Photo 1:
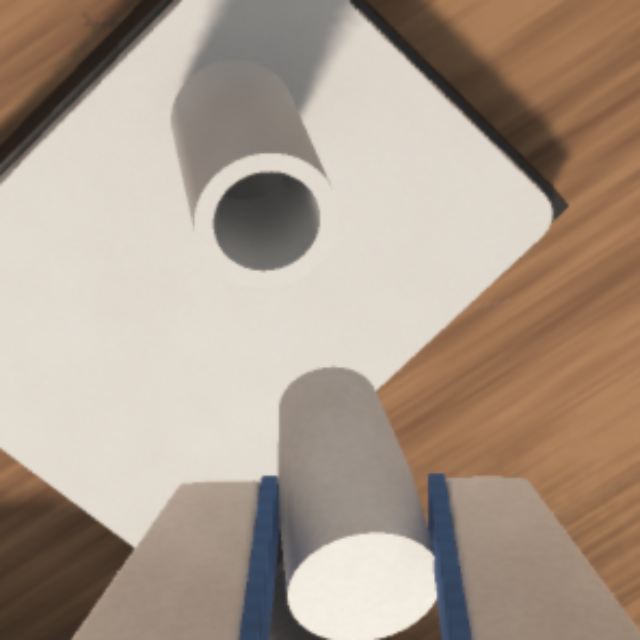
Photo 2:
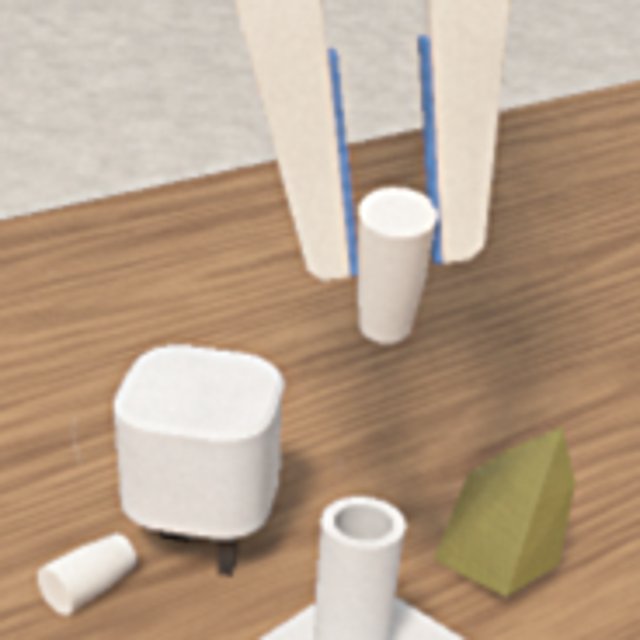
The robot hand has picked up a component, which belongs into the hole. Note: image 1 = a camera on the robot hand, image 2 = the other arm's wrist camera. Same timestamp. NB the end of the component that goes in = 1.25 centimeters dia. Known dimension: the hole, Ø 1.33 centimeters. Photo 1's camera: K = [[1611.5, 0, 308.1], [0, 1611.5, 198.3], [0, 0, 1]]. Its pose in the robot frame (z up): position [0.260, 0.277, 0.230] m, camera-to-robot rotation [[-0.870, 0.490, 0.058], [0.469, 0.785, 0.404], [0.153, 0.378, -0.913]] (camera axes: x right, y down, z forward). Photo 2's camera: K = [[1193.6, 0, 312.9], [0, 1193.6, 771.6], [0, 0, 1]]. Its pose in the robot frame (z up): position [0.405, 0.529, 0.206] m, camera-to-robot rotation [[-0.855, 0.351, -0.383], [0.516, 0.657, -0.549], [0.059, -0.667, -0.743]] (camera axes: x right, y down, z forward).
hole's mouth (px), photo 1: (267, 221)
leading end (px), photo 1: (328, 405)
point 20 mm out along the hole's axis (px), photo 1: (290, 292)
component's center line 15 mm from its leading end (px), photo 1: (350, 516)
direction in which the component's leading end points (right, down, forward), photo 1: [-0.12, -0.56, 0.82]
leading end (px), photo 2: (385, 325)
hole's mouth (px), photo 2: (363, 522)
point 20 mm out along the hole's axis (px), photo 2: (372, 442)
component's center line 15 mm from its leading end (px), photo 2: (393, 255)
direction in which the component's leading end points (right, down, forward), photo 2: [-0.04, 0.50, 0.86]
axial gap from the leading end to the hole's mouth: 45 mm
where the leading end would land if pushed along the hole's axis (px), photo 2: (363, 522)
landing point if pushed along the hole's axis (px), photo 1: (267, 221)

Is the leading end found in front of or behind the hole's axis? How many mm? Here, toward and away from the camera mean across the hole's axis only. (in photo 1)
0 mm

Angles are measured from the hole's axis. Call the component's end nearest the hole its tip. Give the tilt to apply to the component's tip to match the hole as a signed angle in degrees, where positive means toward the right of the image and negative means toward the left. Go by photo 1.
-5°

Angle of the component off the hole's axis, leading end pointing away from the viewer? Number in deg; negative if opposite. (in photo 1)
-11
